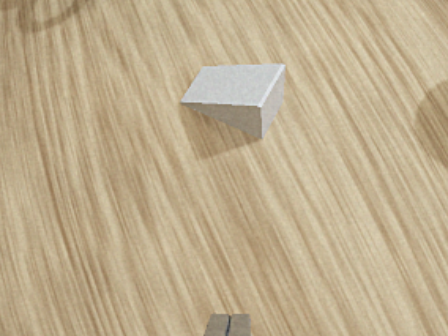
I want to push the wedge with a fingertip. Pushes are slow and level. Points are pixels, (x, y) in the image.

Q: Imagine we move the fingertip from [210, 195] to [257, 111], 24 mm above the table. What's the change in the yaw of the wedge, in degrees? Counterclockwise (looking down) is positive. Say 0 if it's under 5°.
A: 16
